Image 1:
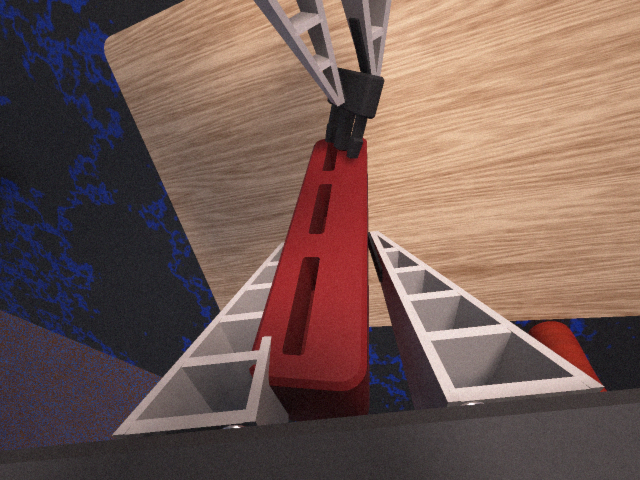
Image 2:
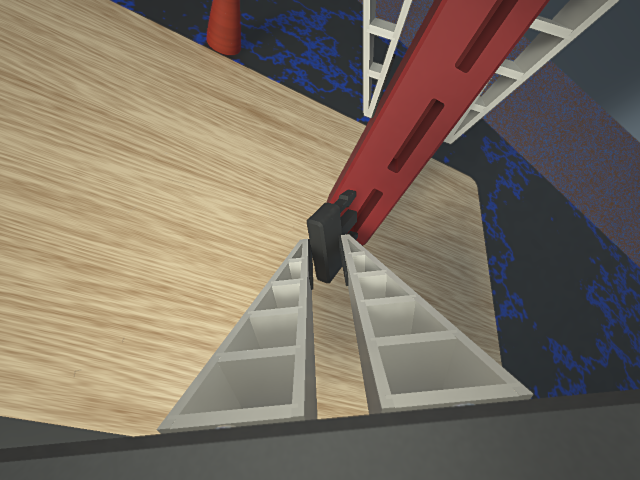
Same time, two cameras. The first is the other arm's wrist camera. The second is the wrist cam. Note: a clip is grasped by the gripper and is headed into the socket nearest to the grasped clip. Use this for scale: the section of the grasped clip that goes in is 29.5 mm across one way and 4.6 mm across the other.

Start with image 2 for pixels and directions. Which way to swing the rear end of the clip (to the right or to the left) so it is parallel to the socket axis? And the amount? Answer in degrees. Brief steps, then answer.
Leading end at [353, 214]
30 mm back along its center line: [320, 252]
If it were straight, that would be at [345, 254]
The difference has a component of 25.7 px to the left
At about 2.49 px/mm, that's 25.7 / 2.49 = 10.3 mm
Its rear end leans asin(10.3 / 30) = 20° that way, so its leading end points to the right
So: right, 20 degrees
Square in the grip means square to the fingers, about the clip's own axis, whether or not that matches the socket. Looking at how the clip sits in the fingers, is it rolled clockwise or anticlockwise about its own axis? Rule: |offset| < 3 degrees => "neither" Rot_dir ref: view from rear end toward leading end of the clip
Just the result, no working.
neither
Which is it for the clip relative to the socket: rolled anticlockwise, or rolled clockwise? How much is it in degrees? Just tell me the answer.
anticlockwise, 30 degrees
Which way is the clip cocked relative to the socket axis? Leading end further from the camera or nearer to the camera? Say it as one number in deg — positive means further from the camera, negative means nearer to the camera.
-6
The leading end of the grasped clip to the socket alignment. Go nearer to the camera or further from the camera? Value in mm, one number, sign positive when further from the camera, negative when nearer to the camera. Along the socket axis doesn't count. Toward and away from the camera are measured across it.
0.8
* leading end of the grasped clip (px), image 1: [340, 149]
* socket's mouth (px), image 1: [331, 154]
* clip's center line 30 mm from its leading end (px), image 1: [355, 76]
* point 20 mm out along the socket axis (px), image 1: [326, 111]
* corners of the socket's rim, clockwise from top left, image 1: [328, 141], [339, 140], [334, 170], [322, 171]
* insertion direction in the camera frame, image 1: [0.14, 0.72, 0.68]
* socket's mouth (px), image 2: [362, 215]
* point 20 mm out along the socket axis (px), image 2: [358, 239]
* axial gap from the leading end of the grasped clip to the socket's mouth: 2.0 mm
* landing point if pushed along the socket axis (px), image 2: [353, 212]
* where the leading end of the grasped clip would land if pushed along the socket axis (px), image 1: [340, 153]
